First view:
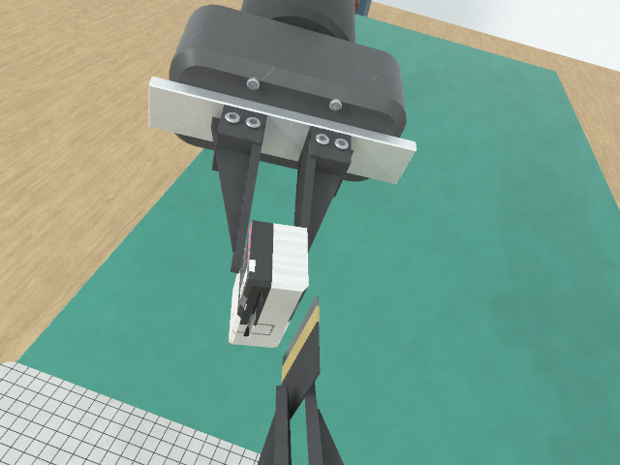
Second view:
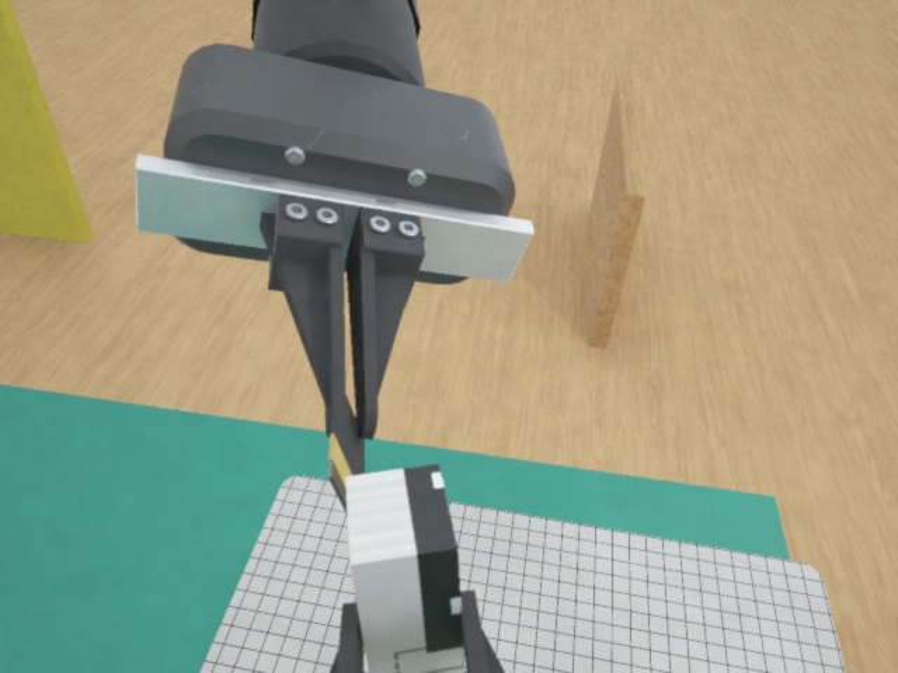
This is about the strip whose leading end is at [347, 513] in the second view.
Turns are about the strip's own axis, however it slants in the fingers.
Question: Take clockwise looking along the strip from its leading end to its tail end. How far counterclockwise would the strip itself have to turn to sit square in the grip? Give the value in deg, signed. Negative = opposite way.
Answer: -25

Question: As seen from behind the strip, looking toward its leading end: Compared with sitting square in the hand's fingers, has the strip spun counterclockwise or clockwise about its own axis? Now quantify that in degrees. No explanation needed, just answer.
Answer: Clockwise, 25°
